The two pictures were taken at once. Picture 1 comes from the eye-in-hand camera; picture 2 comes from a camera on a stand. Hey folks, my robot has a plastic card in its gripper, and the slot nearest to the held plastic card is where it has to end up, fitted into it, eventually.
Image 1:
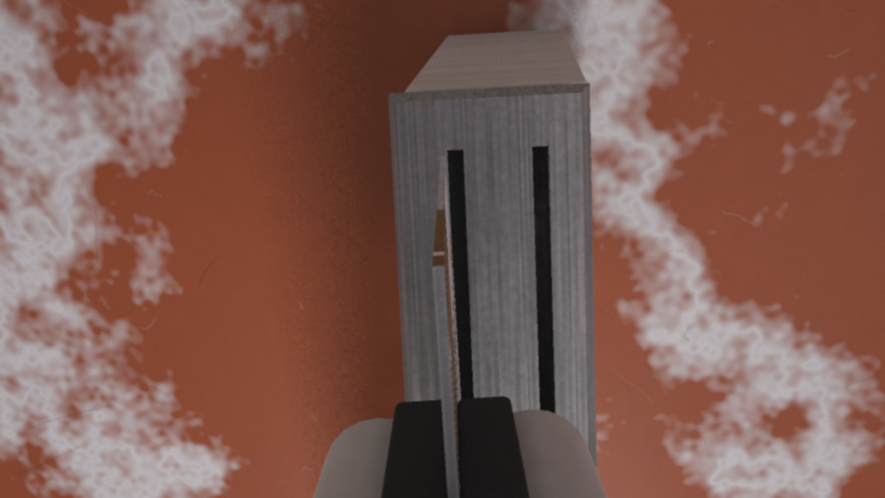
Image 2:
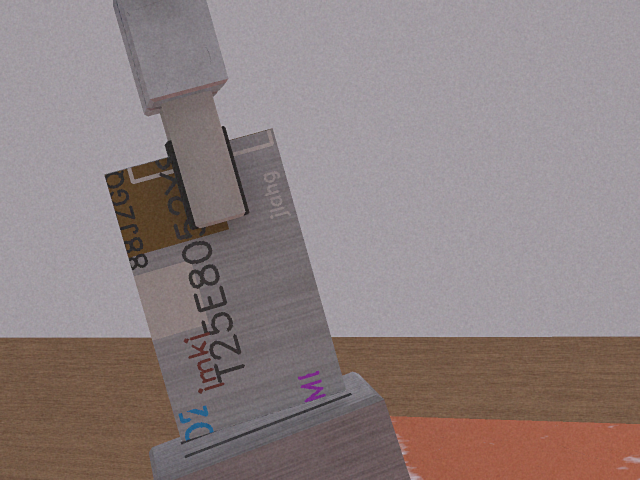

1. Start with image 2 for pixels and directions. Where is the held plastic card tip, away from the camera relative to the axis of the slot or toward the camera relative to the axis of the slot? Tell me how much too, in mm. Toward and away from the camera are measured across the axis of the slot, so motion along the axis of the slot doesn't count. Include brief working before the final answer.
Image 2: tip at (264, 415), slot at (268, 425)
Image 1: tip at (452, 299), slot at (461, 297)
Let g be the gap along the axis, d the offset away from image 2's camera, and s the offset to the right in image 2
s ≈ -0.3 mm
In image 2 it looks 3.2 mm out along the axis: 0.96 g + 0.29 d = 3.2
In image 1 it looks -1.5 mm across the axis (right is positive): 0.94 d + 0.33 s = -1.5
Solving: g = 3.8 mm, d = -1.5 mm
Answer: Toward, 1.5 mm
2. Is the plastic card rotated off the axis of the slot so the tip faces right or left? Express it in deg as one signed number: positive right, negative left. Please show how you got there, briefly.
Tip at (264, 415)
50 mm back along its center line: (221, 262)
If it were straight, that would be at (212, 267)
The difference has a component of 9.2 px right
At about 3.25 px/mm, that's 9.2 / 3.25 = 2.8 mm
Its back end leans asin(2.8 / 50) = 3° that way, so its tip points left
Answer: -3
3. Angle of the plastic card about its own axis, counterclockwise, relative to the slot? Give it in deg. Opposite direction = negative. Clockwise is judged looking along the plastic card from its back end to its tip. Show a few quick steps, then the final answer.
Across its tip, its midline runs from (185, 440) to (341, 391)
Matched to the slot, that would run from (185, 440) to (342, 391)
So it's rolled about 1° counterclockwise
Answer: 1
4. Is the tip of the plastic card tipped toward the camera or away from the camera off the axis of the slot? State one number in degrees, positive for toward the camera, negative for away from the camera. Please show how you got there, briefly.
Tip at (264, 415)
50 mm back along its center line: (221, 262)
If it were straight, that would be at (212, 267)
The difference has a component of 2.5 px away from the camera
At about 0.51 px/mm, that's 2.5 / 0.51 = 4.9 mm
Its back end leans asin(4.9 / 50) = 6° that way, so its tip points toward the camera
Answer: 6
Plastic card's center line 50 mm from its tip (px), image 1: (454, 407)
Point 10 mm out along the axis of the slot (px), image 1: (457, 308)
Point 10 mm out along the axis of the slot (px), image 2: (258, 396)
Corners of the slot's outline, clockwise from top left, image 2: (184, 455), (350, 392), (352, 394), (185, 458)
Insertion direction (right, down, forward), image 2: [0.31, 0.94, 0.16]
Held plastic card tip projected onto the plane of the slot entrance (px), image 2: (268, 426)
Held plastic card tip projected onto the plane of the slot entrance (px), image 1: (454, 295)
